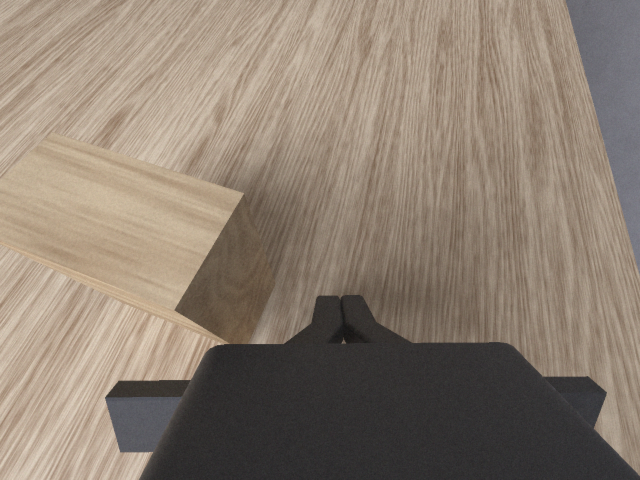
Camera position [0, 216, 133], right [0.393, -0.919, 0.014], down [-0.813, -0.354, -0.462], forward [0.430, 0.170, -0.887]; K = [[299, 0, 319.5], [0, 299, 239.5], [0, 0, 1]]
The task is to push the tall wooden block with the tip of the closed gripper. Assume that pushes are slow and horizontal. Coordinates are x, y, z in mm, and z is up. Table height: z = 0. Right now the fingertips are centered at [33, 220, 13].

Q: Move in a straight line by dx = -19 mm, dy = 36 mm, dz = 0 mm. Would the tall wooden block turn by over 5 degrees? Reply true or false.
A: true

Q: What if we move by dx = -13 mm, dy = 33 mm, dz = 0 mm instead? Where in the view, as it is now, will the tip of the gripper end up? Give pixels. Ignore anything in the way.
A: [252, 303]

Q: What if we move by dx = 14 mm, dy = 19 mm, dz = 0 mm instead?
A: [310, 258]

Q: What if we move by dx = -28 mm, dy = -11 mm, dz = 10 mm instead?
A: [342, 386]
